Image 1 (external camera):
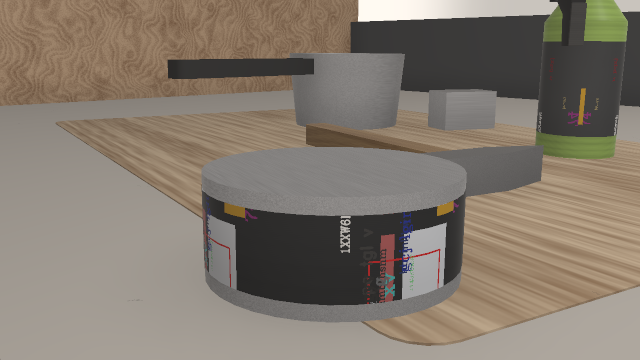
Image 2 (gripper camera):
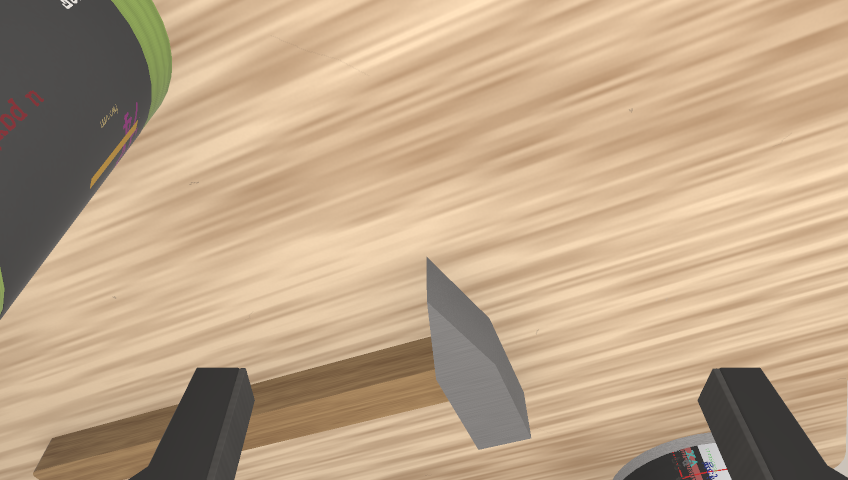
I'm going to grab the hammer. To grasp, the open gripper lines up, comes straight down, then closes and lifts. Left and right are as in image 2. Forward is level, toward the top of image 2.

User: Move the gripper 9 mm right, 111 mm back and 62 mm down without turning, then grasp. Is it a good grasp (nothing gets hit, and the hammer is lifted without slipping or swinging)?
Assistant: No.
